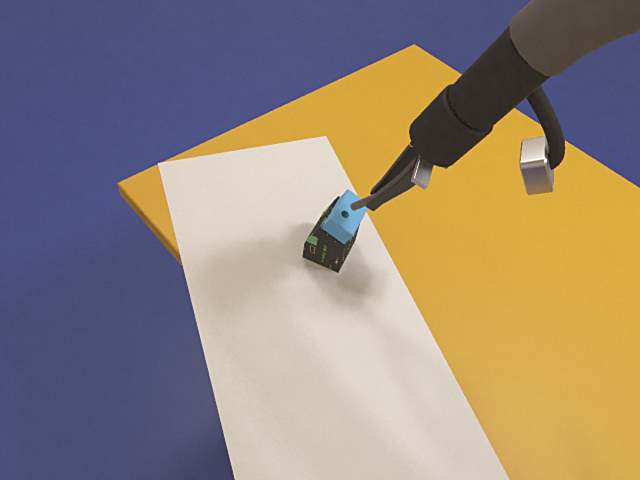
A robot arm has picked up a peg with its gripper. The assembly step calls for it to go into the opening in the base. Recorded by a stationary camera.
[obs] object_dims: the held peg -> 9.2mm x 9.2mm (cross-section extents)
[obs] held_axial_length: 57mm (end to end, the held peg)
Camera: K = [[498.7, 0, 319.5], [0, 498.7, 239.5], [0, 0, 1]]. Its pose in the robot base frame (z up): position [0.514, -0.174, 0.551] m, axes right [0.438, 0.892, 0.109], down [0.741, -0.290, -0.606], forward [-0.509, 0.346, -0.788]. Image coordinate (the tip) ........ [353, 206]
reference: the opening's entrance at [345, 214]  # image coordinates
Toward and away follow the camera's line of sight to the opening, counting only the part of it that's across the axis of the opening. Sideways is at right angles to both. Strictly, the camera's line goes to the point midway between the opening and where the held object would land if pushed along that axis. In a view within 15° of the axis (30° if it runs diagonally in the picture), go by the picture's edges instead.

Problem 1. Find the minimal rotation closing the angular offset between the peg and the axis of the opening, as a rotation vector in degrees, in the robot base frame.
[5, -14, 2]
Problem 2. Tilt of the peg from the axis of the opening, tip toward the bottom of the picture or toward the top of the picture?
up
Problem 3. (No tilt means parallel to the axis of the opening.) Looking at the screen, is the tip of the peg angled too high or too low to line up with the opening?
Too high
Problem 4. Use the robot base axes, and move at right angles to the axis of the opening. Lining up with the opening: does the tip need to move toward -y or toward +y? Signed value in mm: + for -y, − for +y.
0.5
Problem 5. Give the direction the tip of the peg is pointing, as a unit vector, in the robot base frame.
[-0.50, -0.30, -0.81]
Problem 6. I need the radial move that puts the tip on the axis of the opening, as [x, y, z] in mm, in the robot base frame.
[-0.5, -0.5, 0.3]
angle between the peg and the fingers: 15.0 deg
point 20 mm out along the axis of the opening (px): [352, 206]
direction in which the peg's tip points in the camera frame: [-0.57, 0.21, 0.79]
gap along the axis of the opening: 19.8 mm
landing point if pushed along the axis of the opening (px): [345, 214]
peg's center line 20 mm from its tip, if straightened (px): [361, 198]
